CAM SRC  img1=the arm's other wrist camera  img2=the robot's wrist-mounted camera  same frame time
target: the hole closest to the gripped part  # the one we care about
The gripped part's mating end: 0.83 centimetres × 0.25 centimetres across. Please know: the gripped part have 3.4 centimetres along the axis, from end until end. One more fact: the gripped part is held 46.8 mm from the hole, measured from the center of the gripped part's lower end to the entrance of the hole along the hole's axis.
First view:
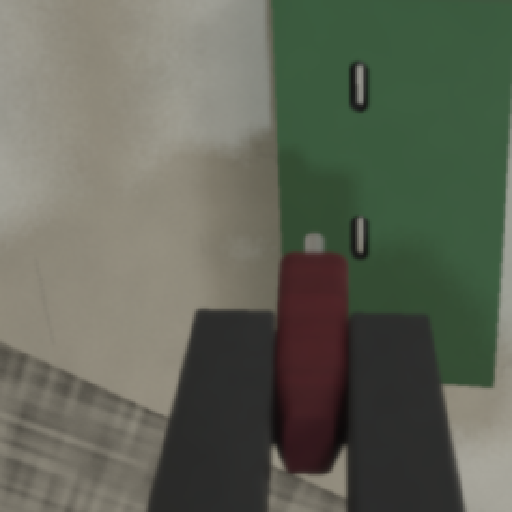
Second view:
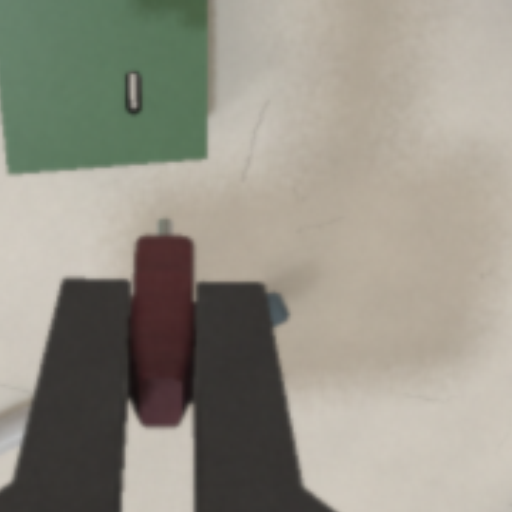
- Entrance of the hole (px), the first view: (359, 87)
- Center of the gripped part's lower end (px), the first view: (314, 259)
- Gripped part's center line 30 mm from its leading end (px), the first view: (309, 420)
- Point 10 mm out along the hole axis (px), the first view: (351, 117)
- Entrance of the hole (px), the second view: (133, 93)
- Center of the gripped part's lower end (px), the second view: (164, 240)
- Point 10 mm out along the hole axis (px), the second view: (139, 120)
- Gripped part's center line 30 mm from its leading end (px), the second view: (161, 381)
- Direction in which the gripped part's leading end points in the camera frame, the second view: [-0.01, -0.52, 0.85]
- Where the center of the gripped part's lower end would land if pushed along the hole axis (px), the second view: (134, 92)
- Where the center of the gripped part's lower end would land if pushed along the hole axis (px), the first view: (358, 88)
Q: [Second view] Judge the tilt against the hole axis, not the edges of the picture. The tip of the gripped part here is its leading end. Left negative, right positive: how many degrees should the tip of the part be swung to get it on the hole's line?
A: -7°
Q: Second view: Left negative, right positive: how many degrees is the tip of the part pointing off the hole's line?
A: 7°
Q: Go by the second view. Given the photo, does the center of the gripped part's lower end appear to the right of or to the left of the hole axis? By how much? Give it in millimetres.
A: 0 mm
